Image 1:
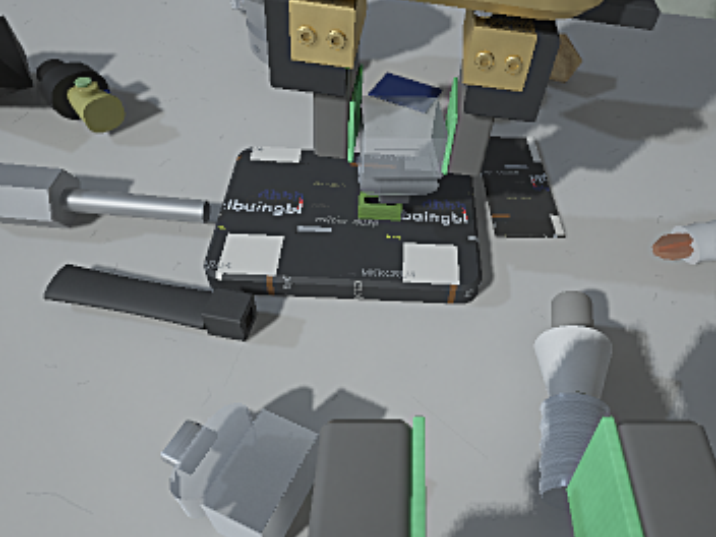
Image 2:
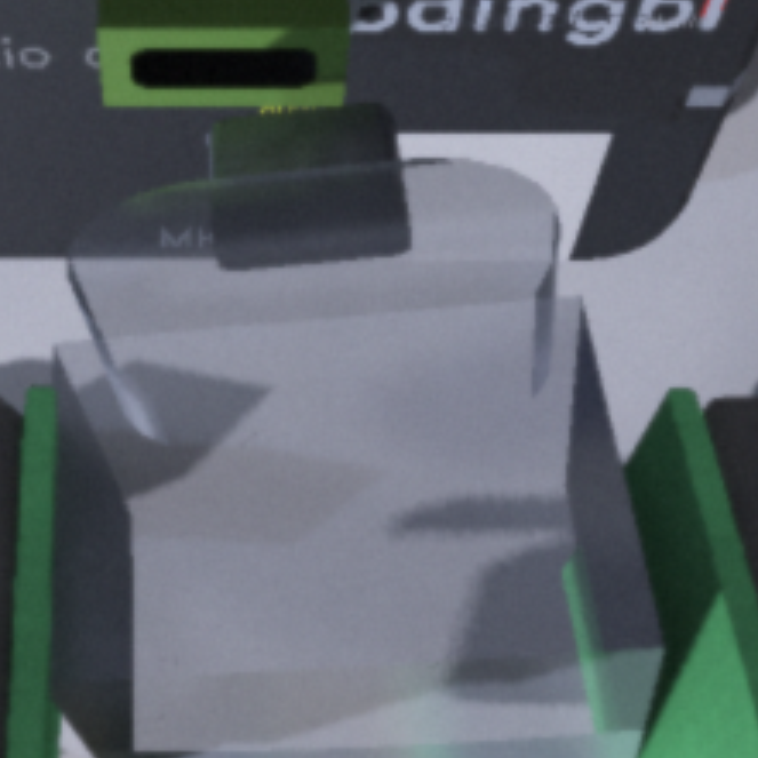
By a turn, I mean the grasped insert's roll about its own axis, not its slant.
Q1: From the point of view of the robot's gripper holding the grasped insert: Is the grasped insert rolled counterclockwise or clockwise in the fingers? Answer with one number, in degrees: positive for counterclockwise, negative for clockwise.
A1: +11.2

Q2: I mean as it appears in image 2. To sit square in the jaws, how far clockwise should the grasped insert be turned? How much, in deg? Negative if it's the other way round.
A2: +11.2

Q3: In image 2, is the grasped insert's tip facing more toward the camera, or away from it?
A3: Away

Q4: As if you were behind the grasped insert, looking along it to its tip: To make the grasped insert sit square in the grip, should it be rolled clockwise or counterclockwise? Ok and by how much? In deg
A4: Clockwise, 11.2°
